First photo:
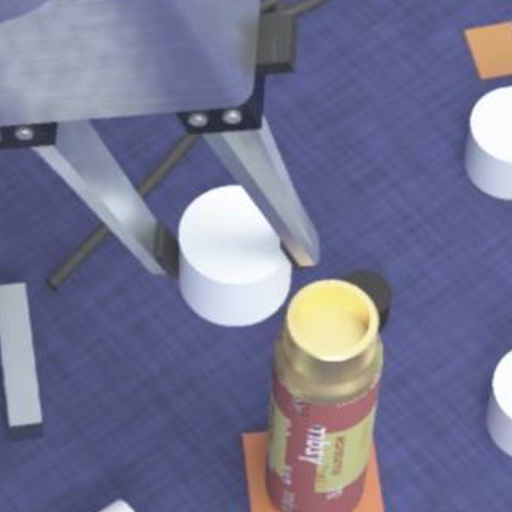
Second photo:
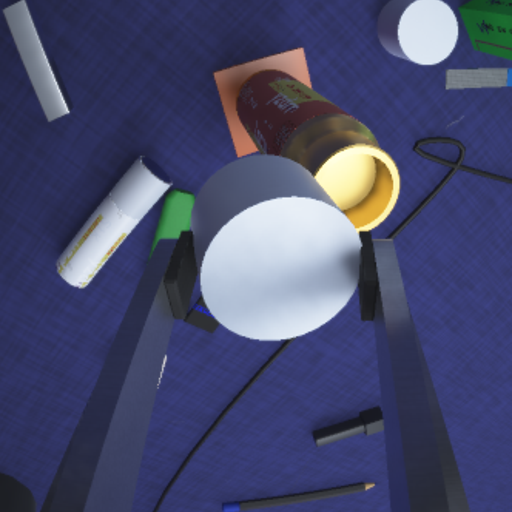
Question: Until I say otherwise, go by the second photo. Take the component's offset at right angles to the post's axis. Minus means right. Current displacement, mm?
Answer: 26.8 mm
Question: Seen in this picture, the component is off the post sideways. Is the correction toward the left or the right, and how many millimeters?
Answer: Toward the right, 26.8 mm
